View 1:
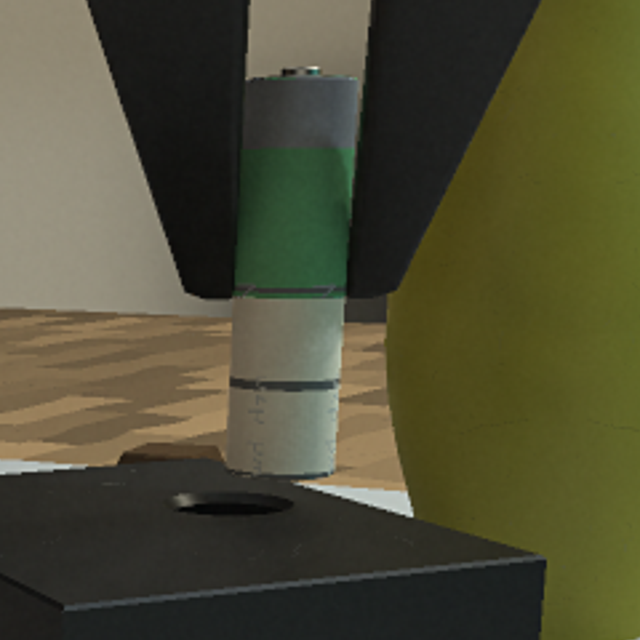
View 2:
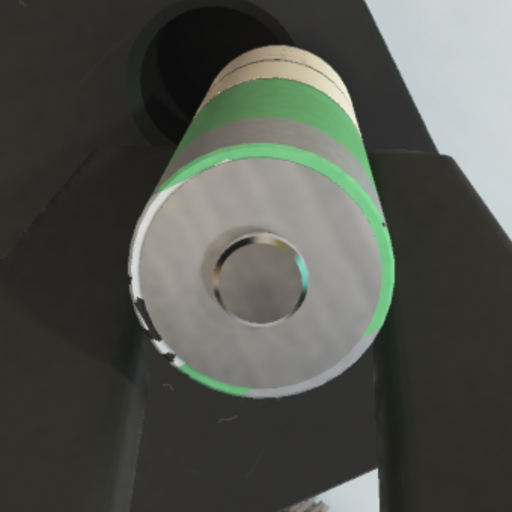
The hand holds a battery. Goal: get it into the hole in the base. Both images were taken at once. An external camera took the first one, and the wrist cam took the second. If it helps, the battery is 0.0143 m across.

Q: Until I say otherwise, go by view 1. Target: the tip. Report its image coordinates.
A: (279, 473)
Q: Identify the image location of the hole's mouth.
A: (228, 503)
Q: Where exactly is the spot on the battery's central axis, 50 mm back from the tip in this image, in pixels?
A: (300, 78)
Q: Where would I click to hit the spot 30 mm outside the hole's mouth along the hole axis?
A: (236, 277)
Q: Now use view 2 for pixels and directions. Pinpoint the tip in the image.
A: (278, 119)
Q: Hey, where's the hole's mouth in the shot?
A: (214, 85)
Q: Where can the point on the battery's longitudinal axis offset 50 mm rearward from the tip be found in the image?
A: (261, 276)
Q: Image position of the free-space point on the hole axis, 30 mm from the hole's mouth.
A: (179, 151)
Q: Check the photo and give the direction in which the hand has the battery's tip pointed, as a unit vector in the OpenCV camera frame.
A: [0.00, -0.23, 0.97]
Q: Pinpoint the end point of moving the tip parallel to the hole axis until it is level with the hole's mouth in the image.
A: (279, 110)
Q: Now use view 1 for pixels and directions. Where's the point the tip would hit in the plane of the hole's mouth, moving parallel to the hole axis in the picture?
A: (277, 507)
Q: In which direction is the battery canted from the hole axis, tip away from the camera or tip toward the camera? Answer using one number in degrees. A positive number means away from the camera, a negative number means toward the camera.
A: -1.5
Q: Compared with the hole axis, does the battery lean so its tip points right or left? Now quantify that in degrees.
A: Left, 0.7 deg
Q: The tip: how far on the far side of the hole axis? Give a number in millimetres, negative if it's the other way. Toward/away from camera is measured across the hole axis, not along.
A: -2
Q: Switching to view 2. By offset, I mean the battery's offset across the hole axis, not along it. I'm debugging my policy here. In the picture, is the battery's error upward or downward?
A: Downward
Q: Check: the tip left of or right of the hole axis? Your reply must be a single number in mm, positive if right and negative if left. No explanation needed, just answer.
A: 6
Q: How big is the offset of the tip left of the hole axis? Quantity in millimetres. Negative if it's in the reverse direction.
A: -6
